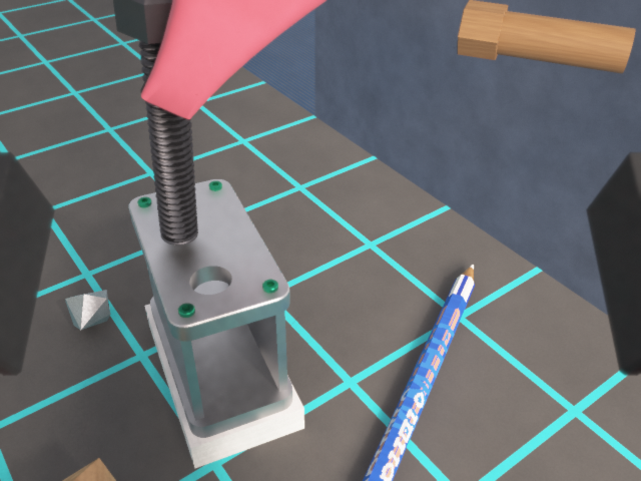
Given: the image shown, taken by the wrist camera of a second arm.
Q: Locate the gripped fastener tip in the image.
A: (179, 234)
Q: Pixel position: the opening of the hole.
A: (211, 279)
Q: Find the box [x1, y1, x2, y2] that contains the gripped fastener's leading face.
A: [160, 223, 197, 246]
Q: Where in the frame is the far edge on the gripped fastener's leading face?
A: (178, 223)
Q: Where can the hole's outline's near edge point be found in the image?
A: (213, 294)
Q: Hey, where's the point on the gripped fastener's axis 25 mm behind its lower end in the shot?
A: (173, 167)
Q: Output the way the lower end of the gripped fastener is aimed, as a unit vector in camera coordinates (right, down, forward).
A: [-0.07, 0.77, 0.64]
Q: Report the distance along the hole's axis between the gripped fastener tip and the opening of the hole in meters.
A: 0.0030 m
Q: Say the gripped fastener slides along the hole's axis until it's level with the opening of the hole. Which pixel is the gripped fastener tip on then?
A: (180, 241)
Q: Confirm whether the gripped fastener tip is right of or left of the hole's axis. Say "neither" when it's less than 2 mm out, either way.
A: left
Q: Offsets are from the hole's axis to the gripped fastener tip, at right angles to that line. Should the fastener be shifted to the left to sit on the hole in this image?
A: No
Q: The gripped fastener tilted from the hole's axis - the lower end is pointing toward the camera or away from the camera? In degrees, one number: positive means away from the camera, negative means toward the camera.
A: 1
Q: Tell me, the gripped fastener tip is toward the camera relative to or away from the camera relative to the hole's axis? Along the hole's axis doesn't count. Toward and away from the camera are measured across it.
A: away
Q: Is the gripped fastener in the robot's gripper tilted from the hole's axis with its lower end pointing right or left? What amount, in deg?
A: 3° left
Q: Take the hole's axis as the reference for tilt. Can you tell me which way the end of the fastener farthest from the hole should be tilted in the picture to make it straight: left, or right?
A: Left
